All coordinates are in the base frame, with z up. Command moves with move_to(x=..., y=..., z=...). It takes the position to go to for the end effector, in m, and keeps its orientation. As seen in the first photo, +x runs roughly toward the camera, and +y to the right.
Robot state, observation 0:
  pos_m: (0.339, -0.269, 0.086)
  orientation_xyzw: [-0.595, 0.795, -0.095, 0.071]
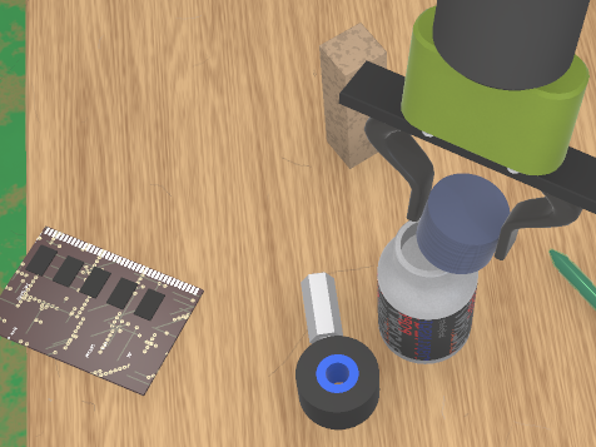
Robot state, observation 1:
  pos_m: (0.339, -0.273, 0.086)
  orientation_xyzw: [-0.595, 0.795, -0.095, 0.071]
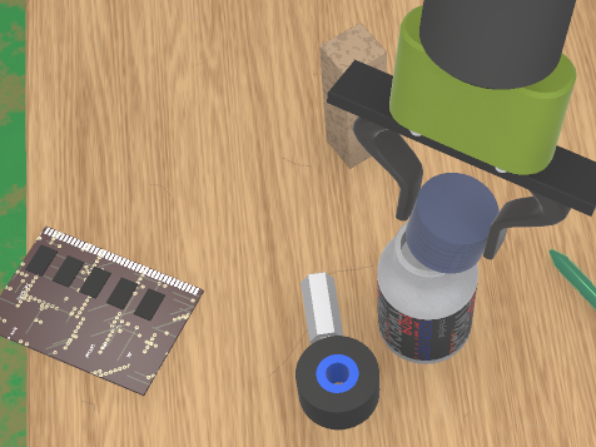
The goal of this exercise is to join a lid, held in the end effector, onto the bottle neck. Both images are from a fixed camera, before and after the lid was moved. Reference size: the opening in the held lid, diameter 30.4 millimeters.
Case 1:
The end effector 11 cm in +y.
move_to(x=0.339, y=-0.163, z=0.086)
